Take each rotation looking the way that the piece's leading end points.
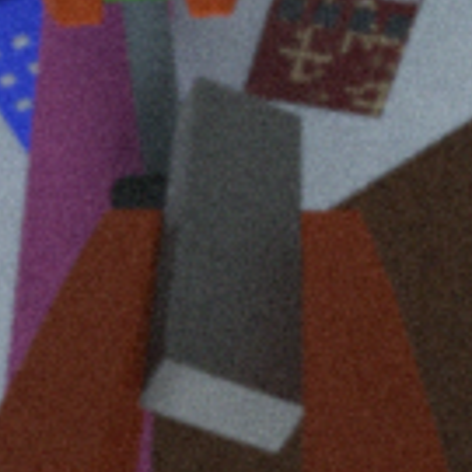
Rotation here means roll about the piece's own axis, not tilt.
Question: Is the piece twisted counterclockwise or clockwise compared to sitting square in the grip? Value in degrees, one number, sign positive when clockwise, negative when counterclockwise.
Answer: 25.4
